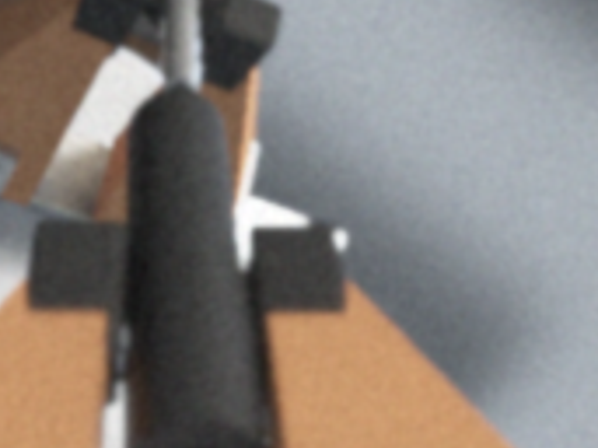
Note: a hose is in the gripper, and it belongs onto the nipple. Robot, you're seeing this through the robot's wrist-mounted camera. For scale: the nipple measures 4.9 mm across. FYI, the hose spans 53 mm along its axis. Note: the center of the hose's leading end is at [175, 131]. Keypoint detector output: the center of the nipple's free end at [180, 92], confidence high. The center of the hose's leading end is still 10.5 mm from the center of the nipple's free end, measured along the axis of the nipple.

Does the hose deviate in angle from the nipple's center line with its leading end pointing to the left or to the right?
left
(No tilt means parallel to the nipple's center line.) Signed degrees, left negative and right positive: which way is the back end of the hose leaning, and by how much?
+2°
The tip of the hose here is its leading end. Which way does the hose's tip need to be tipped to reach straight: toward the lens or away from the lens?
Toward the lens, by 2°.
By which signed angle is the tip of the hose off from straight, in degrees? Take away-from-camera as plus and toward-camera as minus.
+2°
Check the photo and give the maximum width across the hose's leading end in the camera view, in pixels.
98 px
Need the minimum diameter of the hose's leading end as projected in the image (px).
88 px
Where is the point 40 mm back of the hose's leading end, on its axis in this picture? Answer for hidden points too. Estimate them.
[189, 360]
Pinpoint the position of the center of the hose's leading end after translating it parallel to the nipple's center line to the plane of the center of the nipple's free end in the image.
[175, 87]
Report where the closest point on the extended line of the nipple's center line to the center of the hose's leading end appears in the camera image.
[180, 137]
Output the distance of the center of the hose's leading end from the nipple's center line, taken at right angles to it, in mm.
1 mm
